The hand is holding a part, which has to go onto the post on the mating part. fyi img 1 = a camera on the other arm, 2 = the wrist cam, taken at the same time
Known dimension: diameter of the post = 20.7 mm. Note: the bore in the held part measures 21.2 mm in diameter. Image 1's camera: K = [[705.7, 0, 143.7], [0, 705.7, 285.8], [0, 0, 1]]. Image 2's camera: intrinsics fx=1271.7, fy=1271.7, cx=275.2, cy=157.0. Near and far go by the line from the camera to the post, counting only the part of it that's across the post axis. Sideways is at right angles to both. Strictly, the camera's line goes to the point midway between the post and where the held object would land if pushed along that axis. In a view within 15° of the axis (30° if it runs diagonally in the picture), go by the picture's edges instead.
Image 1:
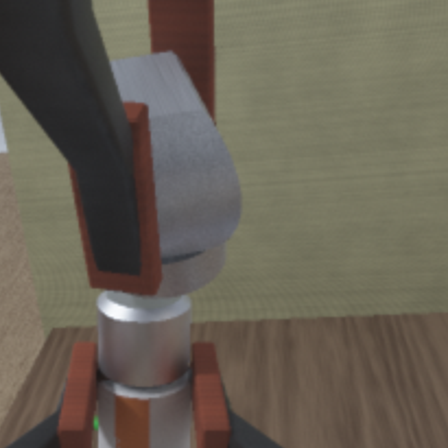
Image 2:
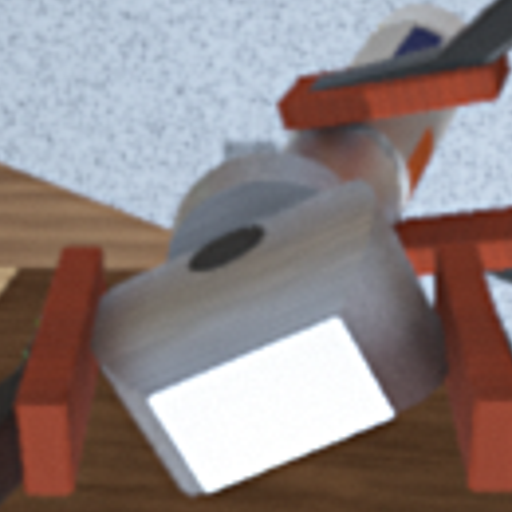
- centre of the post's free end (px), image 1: (144, 293)
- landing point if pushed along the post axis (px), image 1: (160, 290)
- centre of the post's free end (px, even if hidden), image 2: (304, 236)
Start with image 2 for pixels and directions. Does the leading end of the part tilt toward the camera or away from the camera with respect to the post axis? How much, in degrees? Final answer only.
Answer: away, 10.8°
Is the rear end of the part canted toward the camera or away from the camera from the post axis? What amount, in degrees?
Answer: toward, 10.8°
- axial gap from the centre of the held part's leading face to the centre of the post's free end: 8.2 mm
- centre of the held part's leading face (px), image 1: (161, 255)
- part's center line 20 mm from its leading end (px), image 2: (270, 315)
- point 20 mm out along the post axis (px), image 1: (143, 204)
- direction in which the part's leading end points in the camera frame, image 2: [-0.01, -0.41, 0.91]
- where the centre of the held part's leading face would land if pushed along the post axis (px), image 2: (287, 215)
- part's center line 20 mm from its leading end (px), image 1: (154, 177)
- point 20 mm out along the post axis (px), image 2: (258, 305)
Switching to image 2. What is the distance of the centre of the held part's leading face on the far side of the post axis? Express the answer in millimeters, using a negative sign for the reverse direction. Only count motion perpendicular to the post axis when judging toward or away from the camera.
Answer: -1.4
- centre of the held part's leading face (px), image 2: (269, 241)
